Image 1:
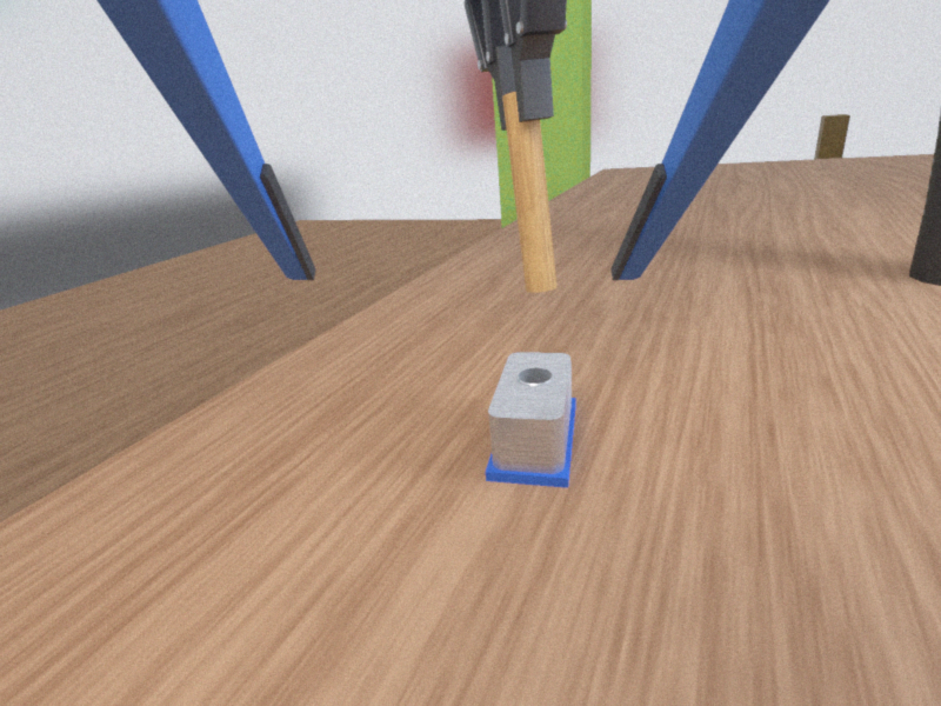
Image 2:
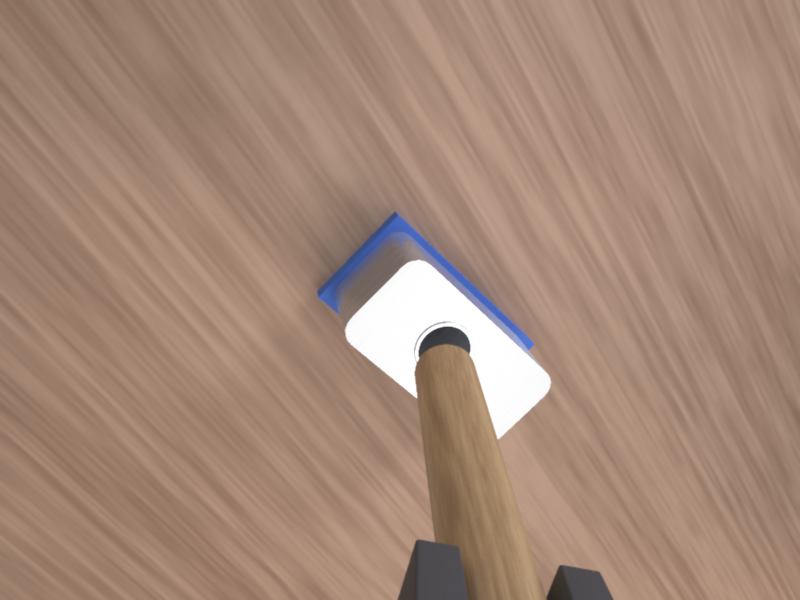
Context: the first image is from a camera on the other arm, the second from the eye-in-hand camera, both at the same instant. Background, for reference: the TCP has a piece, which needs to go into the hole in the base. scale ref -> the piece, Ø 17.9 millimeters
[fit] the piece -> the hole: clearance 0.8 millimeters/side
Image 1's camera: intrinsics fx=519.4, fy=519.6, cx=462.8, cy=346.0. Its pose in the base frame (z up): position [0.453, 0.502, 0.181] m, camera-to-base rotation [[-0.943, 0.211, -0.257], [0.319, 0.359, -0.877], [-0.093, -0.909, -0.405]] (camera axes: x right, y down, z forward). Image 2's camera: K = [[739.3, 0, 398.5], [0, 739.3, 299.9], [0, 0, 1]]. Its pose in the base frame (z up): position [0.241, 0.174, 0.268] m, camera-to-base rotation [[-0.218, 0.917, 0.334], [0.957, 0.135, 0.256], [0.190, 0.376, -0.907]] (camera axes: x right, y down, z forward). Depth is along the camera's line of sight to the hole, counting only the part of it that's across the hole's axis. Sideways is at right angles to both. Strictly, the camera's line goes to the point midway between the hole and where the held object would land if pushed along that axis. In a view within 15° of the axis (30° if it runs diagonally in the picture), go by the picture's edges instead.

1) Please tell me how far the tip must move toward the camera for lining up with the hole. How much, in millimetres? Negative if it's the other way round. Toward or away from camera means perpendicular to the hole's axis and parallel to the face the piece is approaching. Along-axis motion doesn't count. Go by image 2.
-19.8
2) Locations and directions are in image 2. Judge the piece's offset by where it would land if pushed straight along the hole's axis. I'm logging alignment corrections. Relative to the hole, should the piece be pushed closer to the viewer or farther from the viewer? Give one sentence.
It should be pushed farther from the viewer.
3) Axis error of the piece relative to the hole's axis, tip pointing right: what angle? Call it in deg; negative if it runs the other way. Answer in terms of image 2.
7.2
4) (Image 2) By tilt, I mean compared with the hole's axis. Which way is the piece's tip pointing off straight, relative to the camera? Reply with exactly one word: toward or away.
away
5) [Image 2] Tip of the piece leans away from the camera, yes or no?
Yes
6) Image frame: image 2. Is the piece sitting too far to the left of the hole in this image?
Yes
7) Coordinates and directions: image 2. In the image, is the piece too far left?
Yes
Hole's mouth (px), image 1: (535, 375)
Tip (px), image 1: (541, 289)
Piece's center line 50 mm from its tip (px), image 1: (531, 199)
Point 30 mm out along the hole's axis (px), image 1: (533, 327)
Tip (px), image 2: (445, 372)
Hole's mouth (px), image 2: (444, 350)
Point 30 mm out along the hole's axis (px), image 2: (467, 392)
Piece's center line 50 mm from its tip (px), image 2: (466, 473)
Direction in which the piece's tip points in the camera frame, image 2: [-0.04, -0.36, 0.93]
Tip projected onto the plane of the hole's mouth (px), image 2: (412, 311)
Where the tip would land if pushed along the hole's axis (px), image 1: (543, 360)
